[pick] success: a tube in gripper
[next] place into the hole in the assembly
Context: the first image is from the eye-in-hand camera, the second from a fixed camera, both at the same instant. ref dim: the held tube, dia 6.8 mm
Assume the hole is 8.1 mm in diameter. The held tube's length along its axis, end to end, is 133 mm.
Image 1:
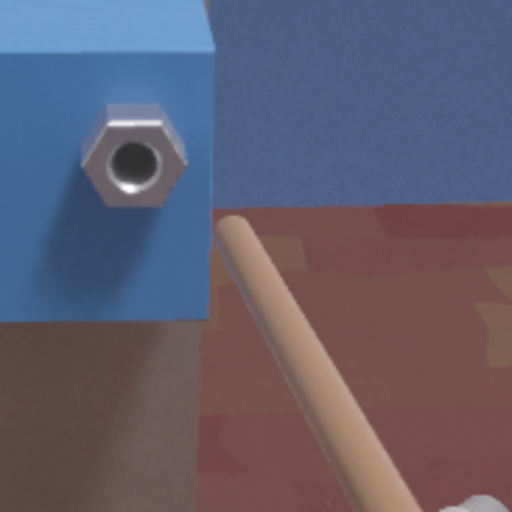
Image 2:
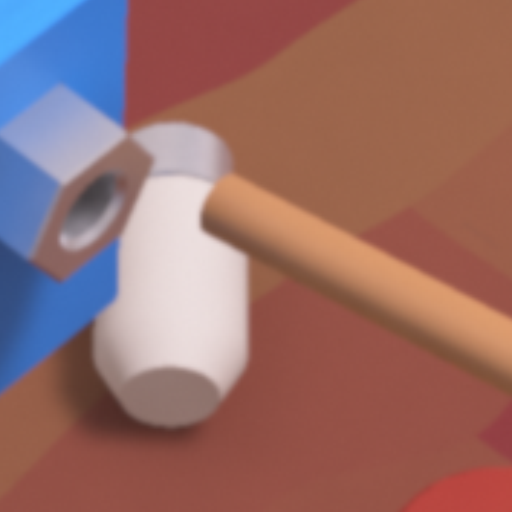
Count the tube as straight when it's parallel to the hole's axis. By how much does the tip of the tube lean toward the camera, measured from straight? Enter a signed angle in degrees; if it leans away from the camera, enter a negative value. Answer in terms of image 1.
-6°
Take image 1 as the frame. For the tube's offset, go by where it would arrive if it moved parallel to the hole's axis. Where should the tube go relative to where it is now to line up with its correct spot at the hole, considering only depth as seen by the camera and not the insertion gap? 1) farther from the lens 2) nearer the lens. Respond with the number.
2
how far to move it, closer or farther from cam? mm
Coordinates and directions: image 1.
closer, 14.9 mm
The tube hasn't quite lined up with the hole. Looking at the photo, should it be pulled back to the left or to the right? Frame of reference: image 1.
It should be pulled back to the left.
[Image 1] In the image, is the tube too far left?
No
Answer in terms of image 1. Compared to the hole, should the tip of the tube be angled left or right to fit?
Right.
